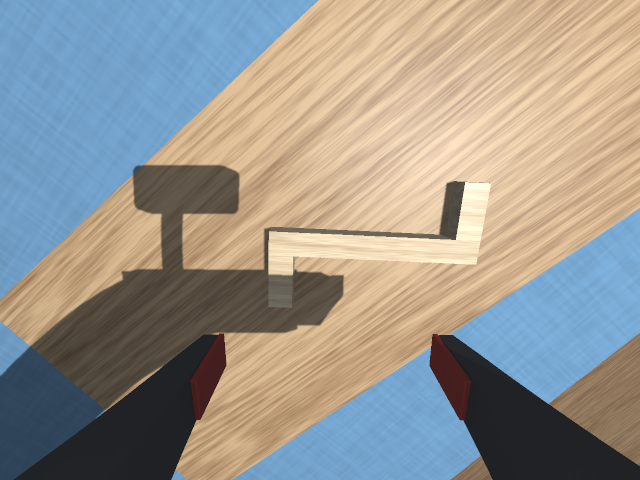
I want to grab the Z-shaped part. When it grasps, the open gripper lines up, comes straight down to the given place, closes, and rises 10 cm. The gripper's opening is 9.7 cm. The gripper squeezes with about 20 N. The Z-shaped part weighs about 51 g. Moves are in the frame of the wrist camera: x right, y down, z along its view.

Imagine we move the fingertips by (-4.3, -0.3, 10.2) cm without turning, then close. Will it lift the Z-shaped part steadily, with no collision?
Yes.

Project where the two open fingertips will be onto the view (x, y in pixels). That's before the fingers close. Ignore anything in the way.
(213, 299) and (331, 299)
